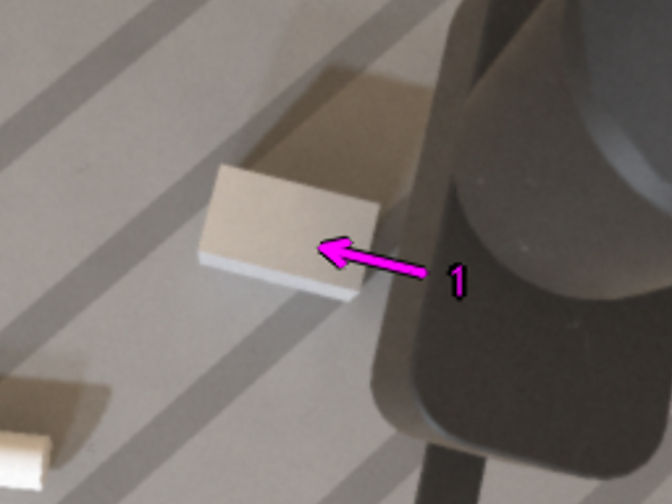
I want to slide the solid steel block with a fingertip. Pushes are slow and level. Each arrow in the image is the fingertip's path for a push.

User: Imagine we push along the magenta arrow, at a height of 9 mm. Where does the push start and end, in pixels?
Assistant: From (422, 272) to (323, 247)

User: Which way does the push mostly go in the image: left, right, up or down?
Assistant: left

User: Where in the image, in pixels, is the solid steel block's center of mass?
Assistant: (286, 235)

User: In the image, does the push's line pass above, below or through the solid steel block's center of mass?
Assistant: Through it

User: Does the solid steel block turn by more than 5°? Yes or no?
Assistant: No
